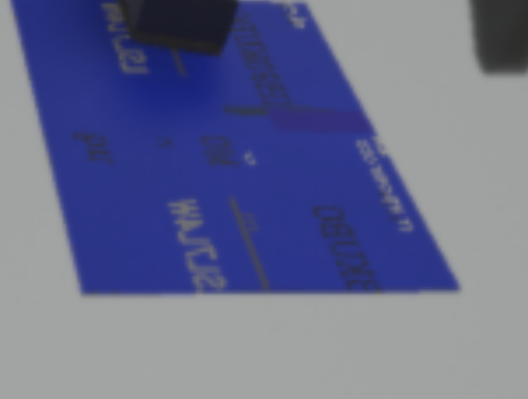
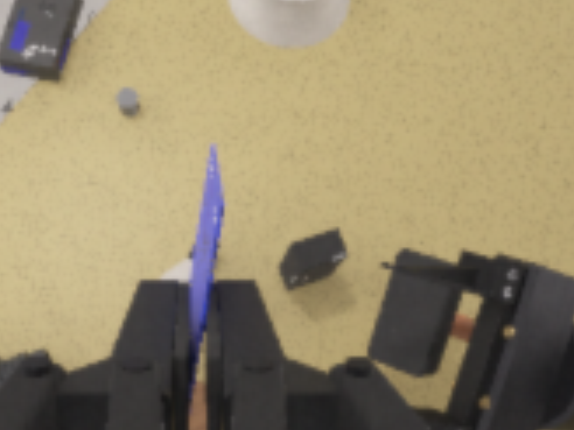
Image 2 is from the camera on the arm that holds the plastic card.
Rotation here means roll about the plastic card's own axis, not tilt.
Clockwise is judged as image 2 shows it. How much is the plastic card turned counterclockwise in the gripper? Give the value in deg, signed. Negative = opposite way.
-9
